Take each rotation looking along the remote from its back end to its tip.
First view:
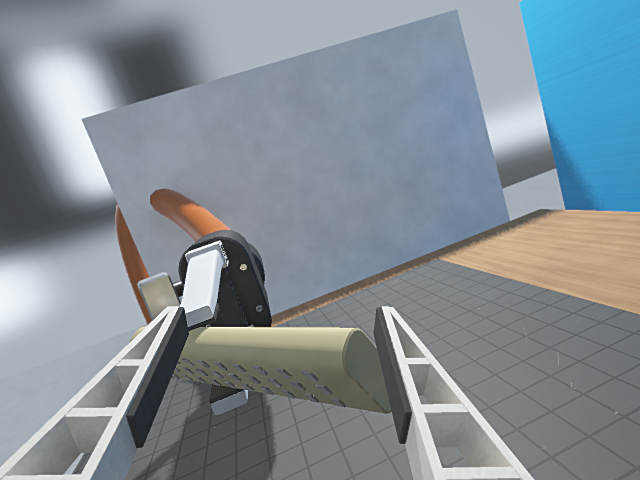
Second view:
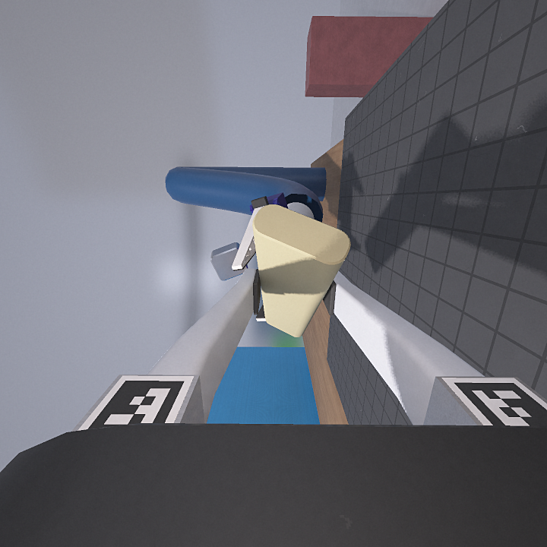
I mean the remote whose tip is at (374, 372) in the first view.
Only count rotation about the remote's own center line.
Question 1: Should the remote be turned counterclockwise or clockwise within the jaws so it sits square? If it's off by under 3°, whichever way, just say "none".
counterclockwise
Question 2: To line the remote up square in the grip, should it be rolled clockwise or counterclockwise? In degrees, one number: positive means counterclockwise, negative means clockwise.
26
